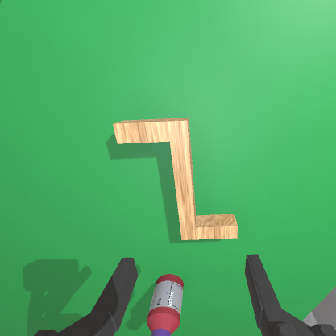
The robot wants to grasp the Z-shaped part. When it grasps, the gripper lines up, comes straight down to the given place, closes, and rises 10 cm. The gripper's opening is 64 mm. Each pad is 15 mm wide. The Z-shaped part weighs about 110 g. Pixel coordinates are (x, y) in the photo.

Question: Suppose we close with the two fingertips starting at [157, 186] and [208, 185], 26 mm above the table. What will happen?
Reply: It's held firmly, and lifts cleanly.
